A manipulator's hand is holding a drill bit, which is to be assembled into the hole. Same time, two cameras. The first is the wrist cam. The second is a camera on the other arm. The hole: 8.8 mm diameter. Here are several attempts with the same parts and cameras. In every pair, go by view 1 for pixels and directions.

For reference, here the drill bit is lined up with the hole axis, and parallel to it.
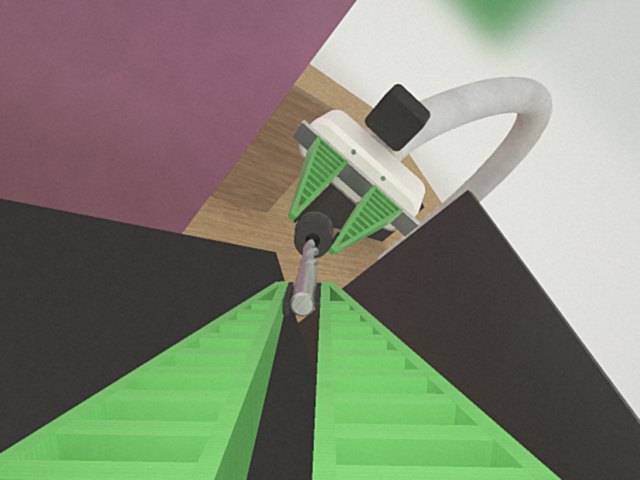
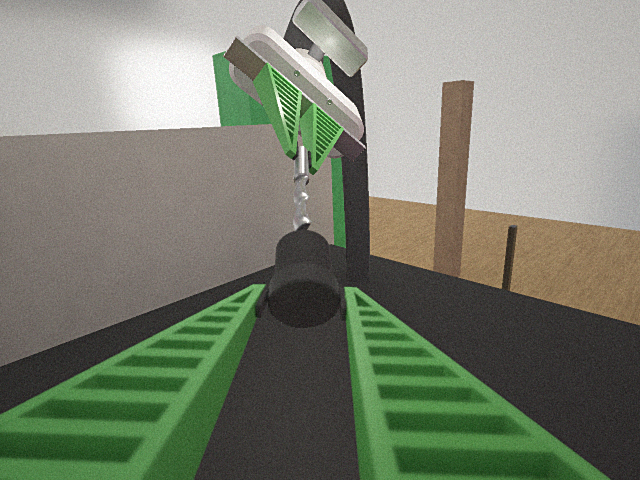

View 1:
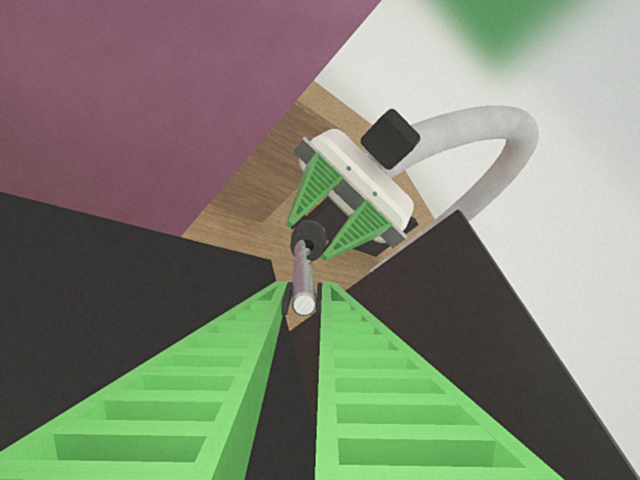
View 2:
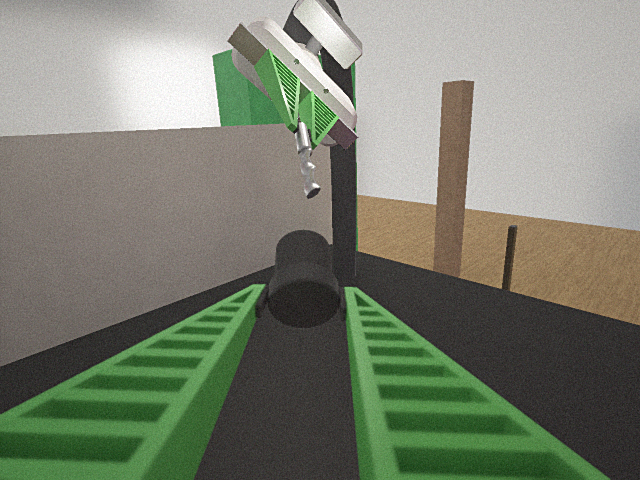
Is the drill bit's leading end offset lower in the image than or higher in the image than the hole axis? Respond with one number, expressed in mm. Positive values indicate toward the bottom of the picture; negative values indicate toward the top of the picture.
-7.3
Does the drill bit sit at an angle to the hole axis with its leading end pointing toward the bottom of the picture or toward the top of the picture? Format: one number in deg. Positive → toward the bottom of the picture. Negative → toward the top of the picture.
-2
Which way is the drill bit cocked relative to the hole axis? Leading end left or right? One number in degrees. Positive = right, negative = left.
-4
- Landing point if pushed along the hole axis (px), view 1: (305, 234)
